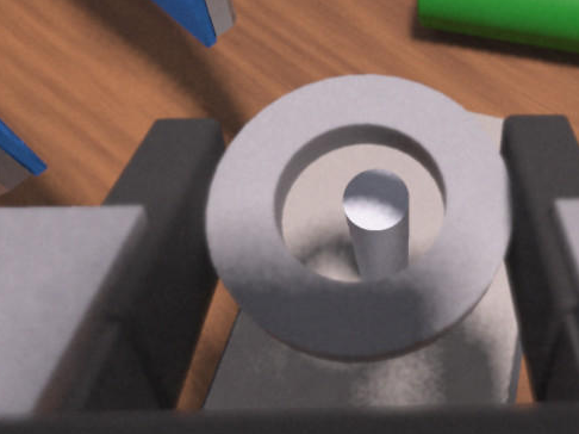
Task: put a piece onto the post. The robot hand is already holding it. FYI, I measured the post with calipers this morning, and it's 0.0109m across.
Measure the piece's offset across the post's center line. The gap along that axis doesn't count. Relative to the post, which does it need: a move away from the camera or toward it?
away
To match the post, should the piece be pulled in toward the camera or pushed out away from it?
Pushed out
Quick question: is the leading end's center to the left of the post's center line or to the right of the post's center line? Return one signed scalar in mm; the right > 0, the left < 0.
-2.0
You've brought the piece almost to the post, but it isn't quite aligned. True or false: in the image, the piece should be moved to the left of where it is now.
False
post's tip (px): (376, 198)
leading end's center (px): (363, 214)
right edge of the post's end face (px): (409, 194)
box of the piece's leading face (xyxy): [219, 97, 505, 362]
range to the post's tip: 9.4 cm
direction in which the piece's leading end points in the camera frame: [-0.01, 0.48, 0.88]
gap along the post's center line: 23.2 mm
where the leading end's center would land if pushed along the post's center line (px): (373, 271)
